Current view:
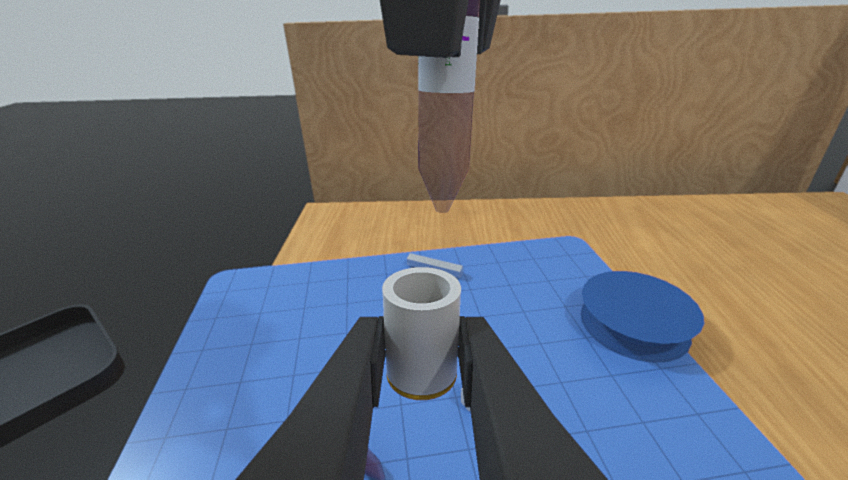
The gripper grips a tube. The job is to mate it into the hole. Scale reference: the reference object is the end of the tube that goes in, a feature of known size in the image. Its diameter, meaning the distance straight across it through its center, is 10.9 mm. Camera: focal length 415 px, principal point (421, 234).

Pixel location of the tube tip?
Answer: (442, 210)
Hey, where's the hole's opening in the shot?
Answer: (421, 286)
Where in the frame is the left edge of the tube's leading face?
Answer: (435, 210)
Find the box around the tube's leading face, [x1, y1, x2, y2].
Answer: [435, 208, 448, 213]
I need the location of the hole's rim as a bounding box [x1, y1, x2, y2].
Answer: [393, 272, 450, 303]
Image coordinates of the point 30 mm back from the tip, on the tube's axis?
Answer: (447, 64)
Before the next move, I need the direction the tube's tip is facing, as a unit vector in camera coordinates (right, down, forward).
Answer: [-0.01, 0.91, 0.41]
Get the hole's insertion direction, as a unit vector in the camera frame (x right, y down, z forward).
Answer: [0.00, 0.90, 0.43]
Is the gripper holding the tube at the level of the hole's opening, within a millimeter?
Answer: No
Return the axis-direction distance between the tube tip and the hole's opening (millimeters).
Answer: 16.2 mm
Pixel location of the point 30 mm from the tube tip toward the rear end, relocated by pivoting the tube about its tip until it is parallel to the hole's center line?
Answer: (445, 64)
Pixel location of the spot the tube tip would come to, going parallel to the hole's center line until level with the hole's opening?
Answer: (440, 274)
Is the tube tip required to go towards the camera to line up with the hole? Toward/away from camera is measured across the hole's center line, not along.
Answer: Yes
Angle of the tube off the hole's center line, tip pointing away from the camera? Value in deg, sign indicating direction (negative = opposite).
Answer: -1
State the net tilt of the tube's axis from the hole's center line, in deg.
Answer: 2°
